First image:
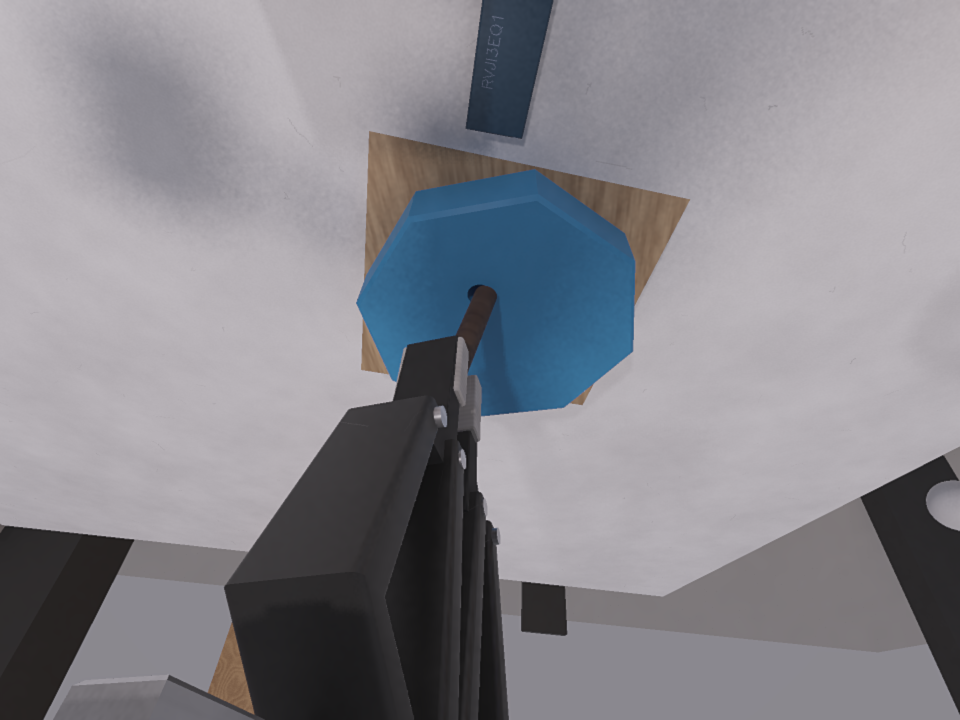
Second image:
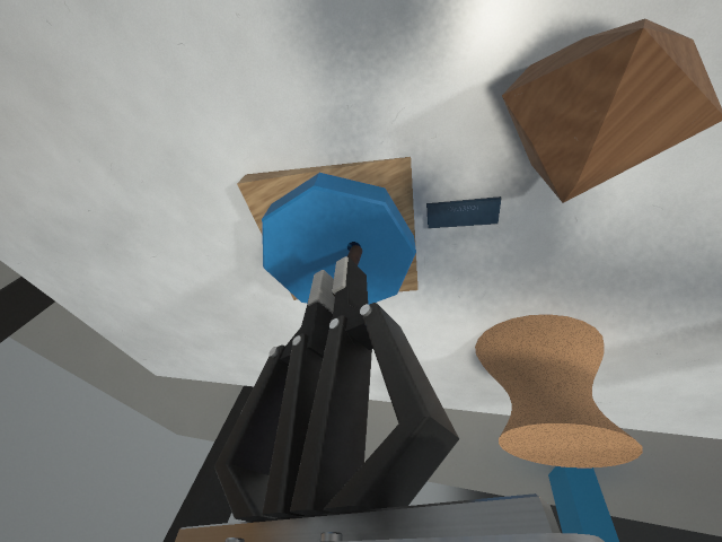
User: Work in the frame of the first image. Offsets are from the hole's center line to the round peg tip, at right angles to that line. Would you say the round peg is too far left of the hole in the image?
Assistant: No

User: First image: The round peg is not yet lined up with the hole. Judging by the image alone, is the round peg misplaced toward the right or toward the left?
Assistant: Toward the right

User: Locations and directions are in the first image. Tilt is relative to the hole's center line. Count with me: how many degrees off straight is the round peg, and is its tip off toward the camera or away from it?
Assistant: 2 degrees, toward the camera.

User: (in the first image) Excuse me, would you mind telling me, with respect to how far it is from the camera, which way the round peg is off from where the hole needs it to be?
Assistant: Too near the camera

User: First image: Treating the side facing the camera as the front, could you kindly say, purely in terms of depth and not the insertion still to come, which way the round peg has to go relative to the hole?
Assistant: Toward the back

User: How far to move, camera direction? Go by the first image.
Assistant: 1 mm away from the camera.

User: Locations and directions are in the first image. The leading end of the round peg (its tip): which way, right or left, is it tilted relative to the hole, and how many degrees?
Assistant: Right, 13°
